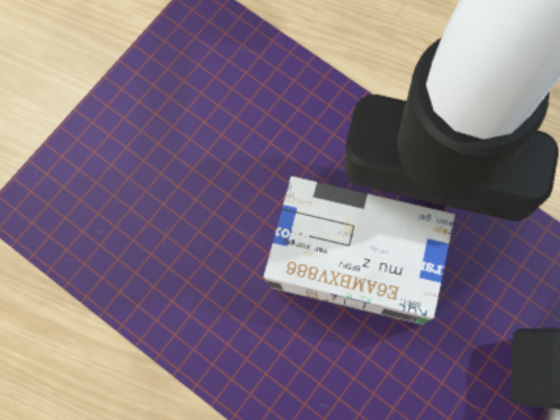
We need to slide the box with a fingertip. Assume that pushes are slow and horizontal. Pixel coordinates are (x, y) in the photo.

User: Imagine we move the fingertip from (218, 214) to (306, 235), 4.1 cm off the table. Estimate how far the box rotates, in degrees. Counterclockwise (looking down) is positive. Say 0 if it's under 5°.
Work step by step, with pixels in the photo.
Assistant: In the photo, it goes mostly right.
The center of mass is at (359, 252). Projected to the push's height, it's at (360, 247).
The push's line passes through the center of mass.
Pushing right, through the center of mass, slides it with almost no turn.
Answer: 0
